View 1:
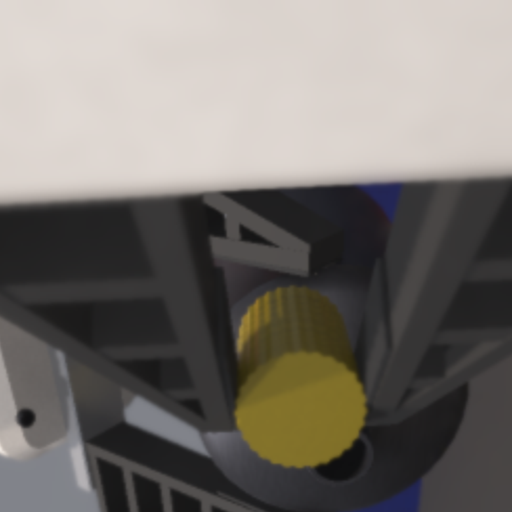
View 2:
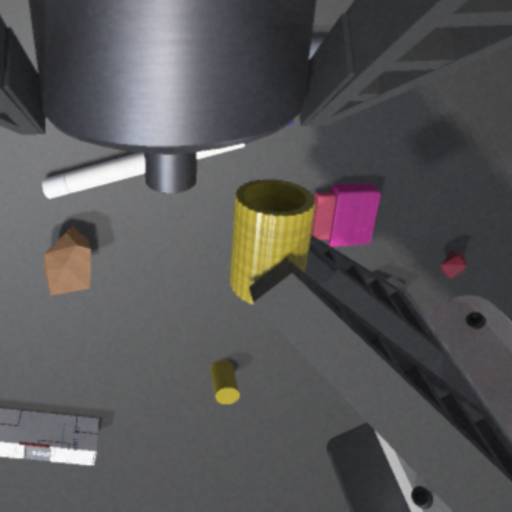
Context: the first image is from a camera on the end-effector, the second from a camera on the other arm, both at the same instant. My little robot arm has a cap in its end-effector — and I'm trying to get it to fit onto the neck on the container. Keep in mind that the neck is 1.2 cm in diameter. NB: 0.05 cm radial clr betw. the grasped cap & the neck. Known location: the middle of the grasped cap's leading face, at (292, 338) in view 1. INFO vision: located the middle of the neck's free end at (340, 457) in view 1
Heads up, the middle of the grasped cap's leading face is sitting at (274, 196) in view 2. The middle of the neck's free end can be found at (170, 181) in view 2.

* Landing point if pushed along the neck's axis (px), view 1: (292, 338)
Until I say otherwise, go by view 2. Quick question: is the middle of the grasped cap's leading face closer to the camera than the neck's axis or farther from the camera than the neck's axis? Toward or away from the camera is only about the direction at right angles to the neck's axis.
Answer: Closer
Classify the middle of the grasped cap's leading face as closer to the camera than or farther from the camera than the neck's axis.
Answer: Closer
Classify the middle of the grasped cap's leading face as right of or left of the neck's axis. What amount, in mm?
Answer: Right, 23.0 mm
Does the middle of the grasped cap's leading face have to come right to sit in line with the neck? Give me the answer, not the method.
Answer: No
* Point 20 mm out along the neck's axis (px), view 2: (171, 251)
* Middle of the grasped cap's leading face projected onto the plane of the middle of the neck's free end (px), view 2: (274, 195)
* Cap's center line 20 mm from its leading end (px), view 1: (299, 398)
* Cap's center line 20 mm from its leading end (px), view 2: (266, 270)
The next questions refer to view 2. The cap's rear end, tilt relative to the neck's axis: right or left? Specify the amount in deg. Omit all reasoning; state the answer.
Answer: 0 degrees
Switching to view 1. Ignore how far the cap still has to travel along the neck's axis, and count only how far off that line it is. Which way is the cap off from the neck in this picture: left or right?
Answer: left
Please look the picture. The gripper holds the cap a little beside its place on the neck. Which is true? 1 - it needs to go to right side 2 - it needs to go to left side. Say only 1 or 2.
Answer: 1
